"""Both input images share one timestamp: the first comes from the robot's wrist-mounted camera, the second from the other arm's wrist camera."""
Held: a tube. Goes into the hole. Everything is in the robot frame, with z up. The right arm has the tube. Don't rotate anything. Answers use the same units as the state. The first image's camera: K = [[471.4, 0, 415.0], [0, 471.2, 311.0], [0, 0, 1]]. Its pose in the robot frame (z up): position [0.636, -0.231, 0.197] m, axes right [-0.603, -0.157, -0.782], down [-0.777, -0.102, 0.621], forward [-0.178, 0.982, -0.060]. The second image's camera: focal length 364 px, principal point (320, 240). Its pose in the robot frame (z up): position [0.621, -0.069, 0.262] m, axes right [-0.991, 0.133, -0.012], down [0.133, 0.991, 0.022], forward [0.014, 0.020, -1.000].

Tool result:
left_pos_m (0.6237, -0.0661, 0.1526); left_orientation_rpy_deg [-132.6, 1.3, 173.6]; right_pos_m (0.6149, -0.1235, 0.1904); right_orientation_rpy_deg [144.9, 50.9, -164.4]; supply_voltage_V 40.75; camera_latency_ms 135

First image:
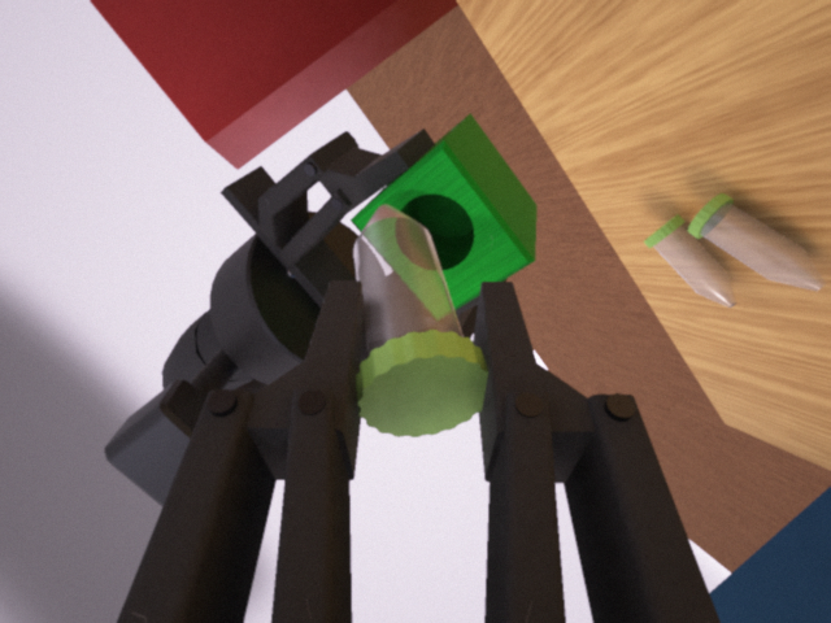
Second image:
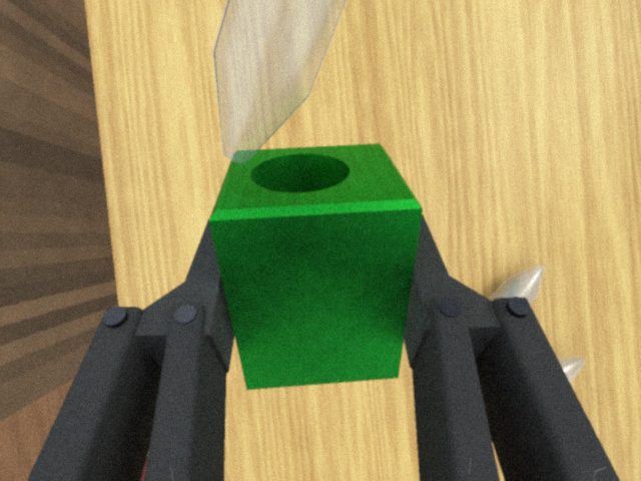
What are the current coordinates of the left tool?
(0.6237, -0.0661, 0.1526)

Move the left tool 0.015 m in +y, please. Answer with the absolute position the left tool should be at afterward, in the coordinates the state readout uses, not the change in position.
(0.6237, -0.0511, 0.1526)
